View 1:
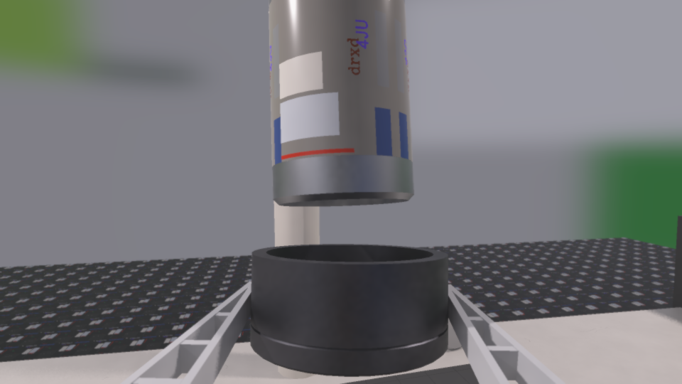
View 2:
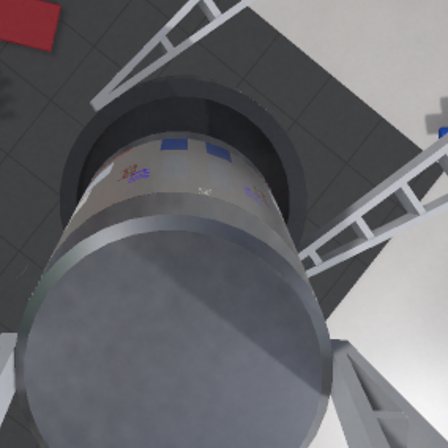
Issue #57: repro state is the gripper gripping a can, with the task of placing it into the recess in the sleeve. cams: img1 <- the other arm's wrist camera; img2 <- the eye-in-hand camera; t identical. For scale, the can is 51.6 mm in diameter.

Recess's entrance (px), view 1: (349, 251)
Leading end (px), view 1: (343, 203)
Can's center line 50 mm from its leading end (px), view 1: (339, 71)
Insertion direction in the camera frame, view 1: [-0.01, 1.00, -0.05]
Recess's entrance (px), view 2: (182, 202)
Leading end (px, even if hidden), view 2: (178, 228)
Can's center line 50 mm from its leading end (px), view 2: (175, 291)
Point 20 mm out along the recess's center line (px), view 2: (182, 216)
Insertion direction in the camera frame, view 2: [0.04, -0.10, 0.99]
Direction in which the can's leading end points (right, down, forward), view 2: [0.03, -0.16, 0.99]
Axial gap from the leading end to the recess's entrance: 18 mm
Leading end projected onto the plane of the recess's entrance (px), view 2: (179, 215)
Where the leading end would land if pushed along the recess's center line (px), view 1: (343, 250)
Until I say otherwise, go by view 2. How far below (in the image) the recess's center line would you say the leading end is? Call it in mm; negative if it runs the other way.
4
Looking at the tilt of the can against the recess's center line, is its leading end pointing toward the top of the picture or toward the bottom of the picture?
Up
